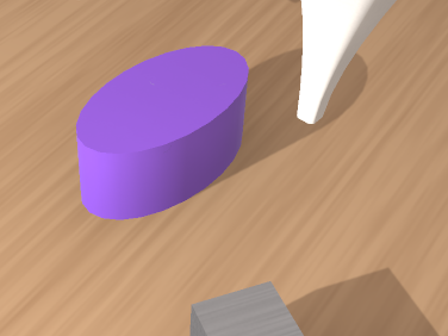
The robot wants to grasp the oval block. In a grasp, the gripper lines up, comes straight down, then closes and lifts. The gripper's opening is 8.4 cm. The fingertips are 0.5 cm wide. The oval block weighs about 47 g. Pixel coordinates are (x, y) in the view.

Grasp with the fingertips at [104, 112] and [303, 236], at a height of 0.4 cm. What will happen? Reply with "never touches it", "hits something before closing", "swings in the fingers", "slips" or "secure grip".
secure grip
